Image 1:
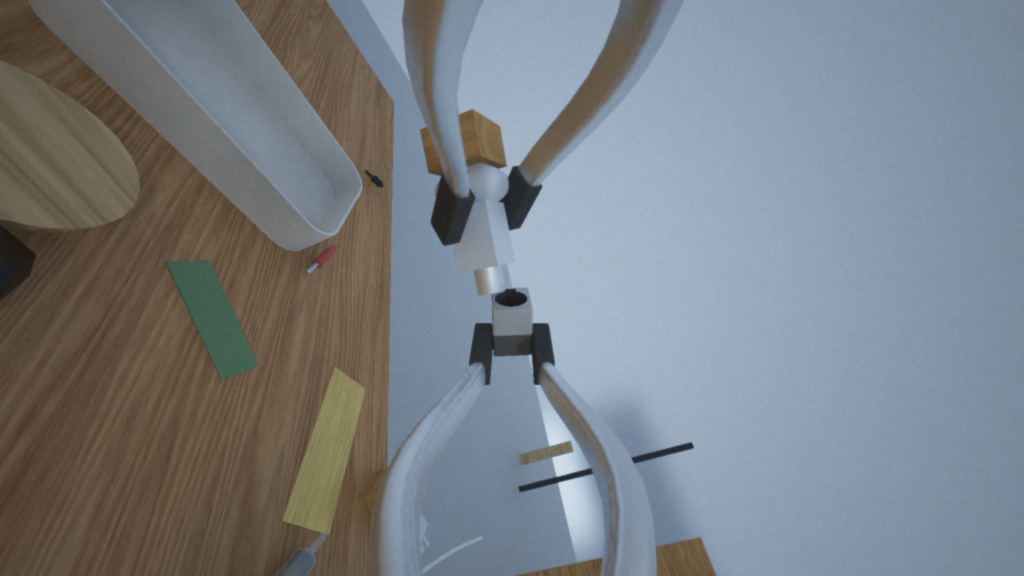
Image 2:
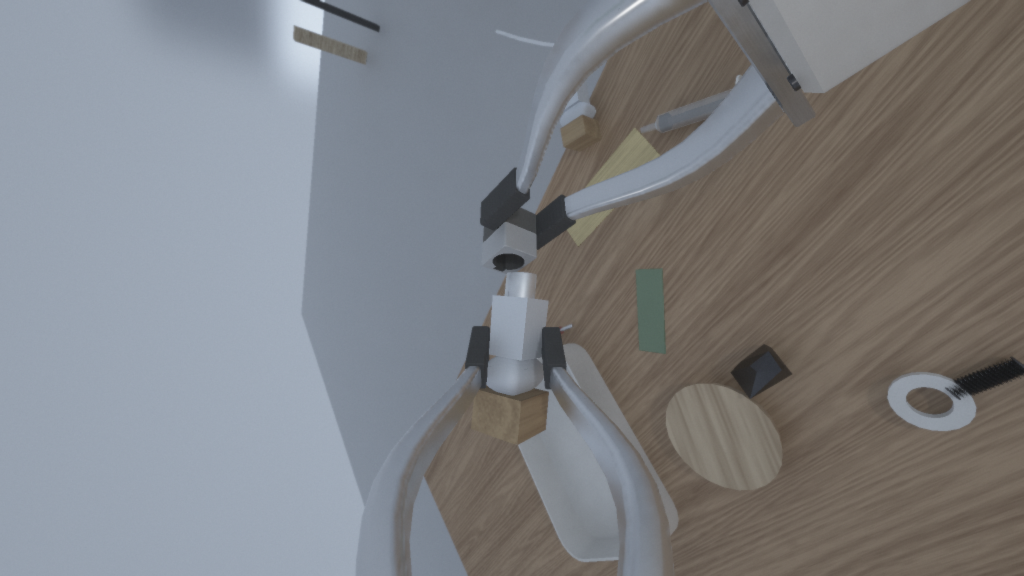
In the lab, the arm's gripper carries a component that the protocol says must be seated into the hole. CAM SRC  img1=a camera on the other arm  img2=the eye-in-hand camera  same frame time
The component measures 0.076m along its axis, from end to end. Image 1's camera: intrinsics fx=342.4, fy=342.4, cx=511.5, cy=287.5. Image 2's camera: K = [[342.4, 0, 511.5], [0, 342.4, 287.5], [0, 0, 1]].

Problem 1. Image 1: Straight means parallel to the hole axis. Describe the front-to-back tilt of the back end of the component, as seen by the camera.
Leaning away from the camera
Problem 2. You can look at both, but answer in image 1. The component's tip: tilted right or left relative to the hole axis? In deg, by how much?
right, 9°
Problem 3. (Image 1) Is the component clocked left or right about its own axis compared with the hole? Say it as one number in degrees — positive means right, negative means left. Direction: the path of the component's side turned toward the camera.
-25
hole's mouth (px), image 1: [511, 298]
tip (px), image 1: [491, 292]
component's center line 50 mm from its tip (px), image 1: [472, 185]
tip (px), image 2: [523, 273]
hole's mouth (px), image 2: [508, 261]
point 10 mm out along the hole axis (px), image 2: [508, 280]
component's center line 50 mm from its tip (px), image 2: [514, 375]
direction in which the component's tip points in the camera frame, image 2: [0.09, -0.99, 0.05]
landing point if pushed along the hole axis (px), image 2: [523, 267]
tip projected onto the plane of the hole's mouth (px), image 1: [492, 298]
